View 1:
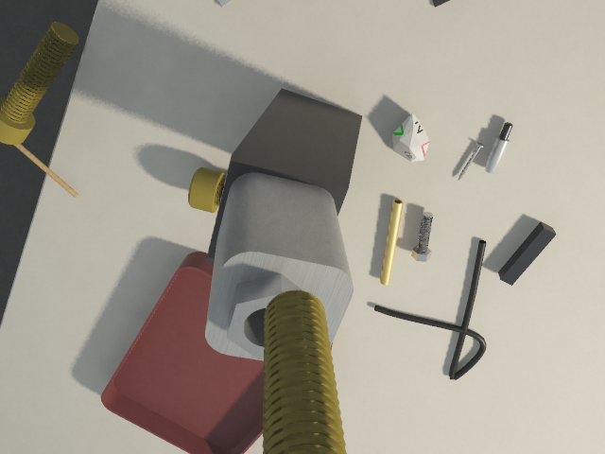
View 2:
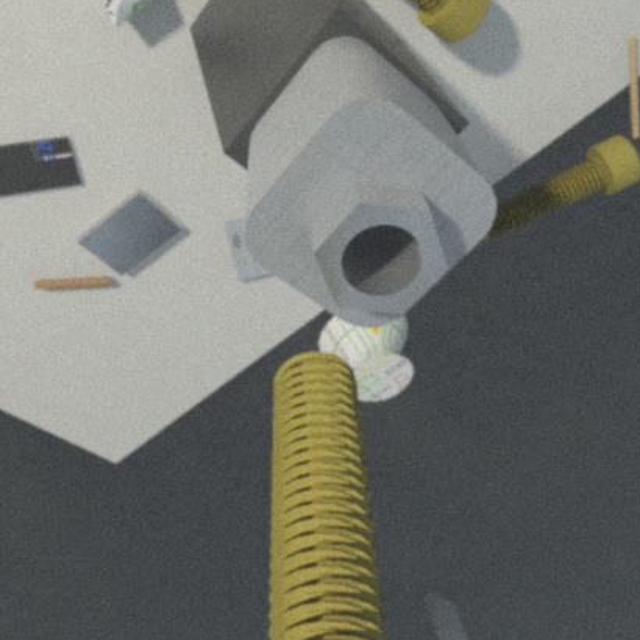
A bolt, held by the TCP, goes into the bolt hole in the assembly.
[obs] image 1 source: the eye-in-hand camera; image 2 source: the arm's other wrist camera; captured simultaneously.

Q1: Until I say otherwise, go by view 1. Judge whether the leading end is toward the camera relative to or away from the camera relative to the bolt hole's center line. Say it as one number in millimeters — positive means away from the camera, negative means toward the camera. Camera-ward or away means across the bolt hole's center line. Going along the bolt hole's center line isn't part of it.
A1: -26
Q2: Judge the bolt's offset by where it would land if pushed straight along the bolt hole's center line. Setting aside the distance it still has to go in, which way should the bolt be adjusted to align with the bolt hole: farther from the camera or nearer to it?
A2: Farther
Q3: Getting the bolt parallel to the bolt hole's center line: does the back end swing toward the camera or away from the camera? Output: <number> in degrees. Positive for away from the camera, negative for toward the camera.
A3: +4
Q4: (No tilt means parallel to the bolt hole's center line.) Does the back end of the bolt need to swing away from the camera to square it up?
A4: Yes
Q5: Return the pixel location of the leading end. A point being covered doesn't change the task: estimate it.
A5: (294, 313)
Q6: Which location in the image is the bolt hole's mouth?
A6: (270, 328)
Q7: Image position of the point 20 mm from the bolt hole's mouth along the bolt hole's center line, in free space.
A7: (270, 367)
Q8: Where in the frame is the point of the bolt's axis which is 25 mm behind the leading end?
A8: (298, 367)
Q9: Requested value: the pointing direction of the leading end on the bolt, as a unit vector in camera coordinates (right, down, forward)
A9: [-0.06, -0.47, 0.88]
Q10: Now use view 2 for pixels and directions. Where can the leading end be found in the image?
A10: (315, 380)
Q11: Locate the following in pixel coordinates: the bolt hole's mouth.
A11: (381, 261)
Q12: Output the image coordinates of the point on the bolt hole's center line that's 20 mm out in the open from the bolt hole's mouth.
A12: (393, 304)
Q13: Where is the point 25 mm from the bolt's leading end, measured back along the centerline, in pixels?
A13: (319, 462)
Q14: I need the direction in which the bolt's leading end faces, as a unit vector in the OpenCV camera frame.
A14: [-0.04, -0.59, 0.80]
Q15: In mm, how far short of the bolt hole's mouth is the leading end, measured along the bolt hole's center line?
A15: 21 mm
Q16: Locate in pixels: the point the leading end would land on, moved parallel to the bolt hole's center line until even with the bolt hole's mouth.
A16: (310, 330)
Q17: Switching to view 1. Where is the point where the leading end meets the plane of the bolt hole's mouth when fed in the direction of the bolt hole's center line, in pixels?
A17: (291, 273)
